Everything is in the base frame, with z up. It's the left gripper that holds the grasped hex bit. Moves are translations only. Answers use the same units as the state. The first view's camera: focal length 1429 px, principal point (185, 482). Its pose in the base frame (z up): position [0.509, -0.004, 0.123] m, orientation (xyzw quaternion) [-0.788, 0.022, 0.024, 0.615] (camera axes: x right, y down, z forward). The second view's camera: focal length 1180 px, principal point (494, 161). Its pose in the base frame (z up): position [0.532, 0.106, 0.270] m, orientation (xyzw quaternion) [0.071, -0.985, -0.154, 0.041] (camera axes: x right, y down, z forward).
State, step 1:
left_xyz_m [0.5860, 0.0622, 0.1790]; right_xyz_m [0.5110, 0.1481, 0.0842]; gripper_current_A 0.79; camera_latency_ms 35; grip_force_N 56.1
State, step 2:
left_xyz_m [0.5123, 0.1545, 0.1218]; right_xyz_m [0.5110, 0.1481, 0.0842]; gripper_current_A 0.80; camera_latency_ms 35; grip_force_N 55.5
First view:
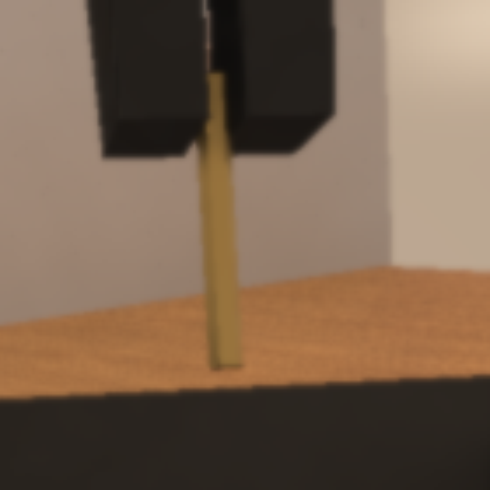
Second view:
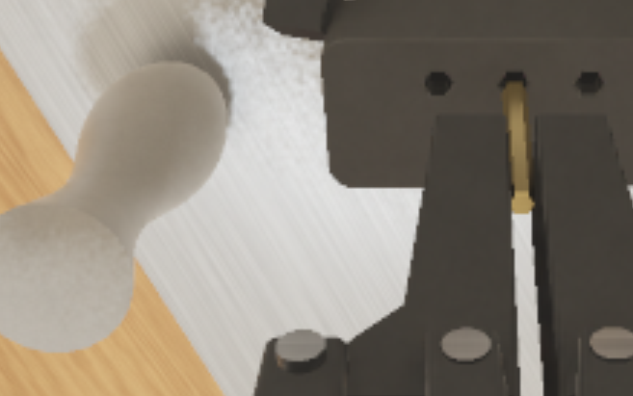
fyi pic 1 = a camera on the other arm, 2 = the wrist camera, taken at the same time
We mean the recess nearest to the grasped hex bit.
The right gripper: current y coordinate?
0.1481 m

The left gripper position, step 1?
[0.5860, 0.0622, 0.1790]
